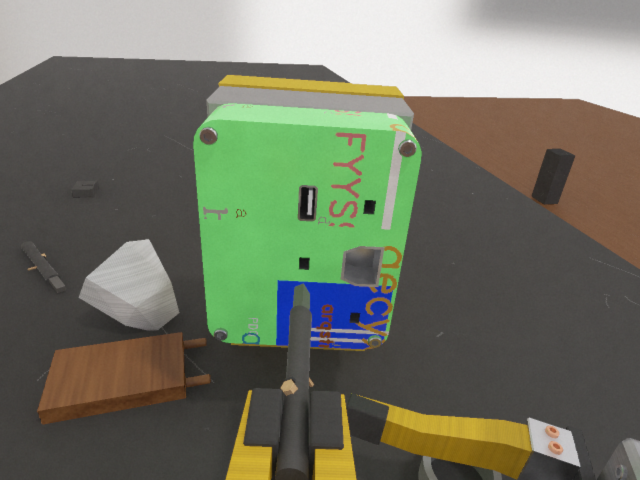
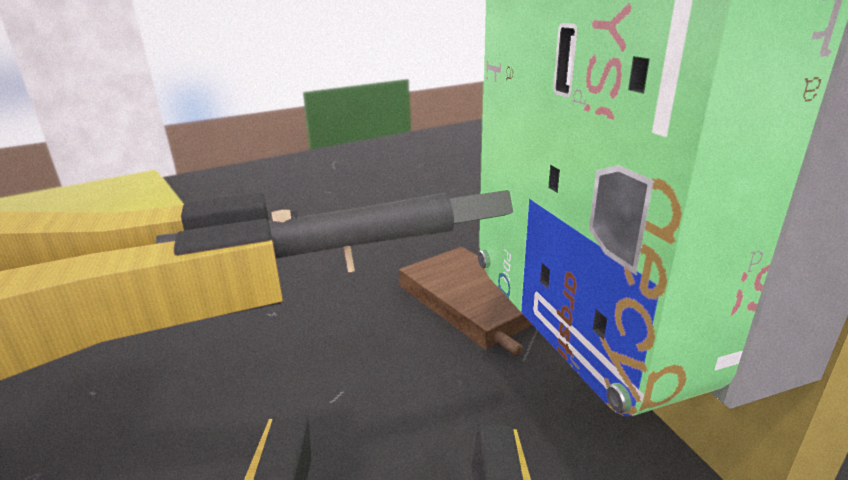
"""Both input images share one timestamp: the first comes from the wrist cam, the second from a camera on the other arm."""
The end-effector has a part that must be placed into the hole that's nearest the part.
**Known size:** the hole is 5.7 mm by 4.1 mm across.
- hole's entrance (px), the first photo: (304, 263)
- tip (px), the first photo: (302, 289)
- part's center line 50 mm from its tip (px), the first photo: (296, 398)
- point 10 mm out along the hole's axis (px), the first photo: (303, 278)
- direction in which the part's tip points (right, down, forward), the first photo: [0.00, -0.49, 0.87]
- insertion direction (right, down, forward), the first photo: [0.00, -0.49, 0.87]
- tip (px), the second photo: (508, 202)
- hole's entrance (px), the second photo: (553, 178)
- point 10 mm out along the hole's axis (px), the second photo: (515, 184)
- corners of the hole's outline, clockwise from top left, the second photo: (550, 164), (560, 169), (557, 193), (548, 187)
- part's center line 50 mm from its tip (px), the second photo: (285, 238)
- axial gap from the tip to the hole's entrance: 11 mm
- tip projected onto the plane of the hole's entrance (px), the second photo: (551, 195)
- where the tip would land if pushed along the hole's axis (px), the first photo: (303, 272)

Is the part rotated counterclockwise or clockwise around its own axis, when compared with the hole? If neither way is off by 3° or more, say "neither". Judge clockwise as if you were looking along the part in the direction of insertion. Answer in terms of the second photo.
counterclockwise

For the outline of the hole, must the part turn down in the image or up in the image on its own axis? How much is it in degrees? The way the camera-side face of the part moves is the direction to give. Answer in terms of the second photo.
down, 29.3°

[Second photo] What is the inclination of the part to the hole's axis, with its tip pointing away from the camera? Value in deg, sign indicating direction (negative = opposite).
0.0

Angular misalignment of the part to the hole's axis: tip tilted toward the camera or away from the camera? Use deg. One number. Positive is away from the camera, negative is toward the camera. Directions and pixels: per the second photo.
0.0

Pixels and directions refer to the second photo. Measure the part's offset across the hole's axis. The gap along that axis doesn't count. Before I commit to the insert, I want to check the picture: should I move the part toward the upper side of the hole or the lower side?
Move it toward the upper side in the picture.

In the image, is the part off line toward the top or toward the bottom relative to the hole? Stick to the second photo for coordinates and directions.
Toward the bottom

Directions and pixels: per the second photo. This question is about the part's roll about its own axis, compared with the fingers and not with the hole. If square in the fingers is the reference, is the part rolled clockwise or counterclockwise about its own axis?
counterclockwise

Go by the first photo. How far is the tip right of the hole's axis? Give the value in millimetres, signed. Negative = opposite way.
0
